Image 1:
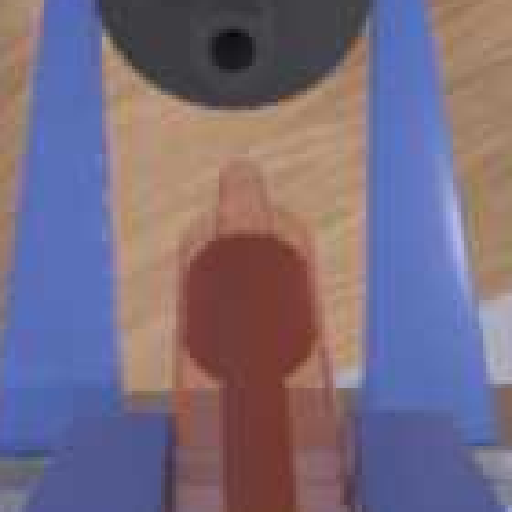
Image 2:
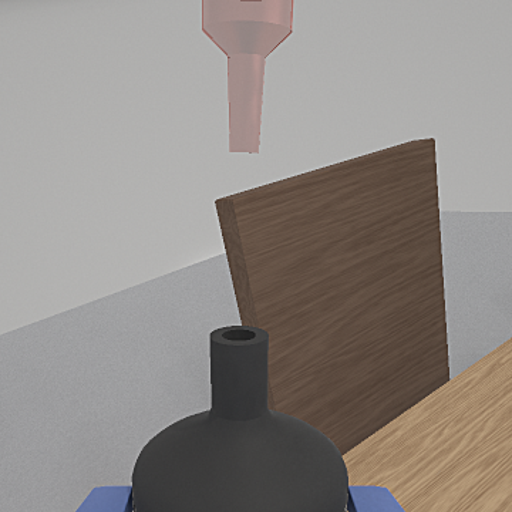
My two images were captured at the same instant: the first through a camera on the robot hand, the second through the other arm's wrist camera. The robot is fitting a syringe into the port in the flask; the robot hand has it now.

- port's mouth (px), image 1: (232, 50)
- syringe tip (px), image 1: (241, 176)
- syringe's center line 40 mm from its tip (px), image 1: (257, 451)
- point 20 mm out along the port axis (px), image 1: (231, 124)
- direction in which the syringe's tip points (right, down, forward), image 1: [-0.04, -0.34, 0.94]
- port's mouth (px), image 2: (239, 334)
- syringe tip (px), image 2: (244, 152)
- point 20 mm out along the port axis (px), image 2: (238, 208)
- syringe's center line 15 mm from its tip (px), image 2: (247, 31)
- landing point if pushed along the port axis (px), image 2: (244, 338)
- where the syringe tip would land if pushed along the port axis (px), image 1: (241, 65)
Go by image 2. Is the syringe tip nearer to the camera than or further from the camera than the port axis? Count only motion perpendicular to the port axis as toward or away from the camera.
nearer
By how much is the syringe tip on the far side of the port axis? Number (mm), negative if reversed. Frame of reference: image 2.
-2
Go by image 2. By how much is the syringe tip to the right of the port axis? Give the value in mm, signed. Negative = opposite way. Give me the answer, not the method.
+1
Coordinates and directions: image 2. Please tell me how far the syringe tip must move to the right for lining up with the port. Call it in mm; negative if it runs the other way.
-1
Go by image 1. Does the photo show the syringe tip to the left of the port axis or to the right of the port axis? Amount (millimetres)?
right, 1 mm
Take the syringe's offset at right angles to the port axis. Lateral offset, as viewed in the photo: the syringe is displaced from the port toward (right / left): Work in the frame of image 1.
Right
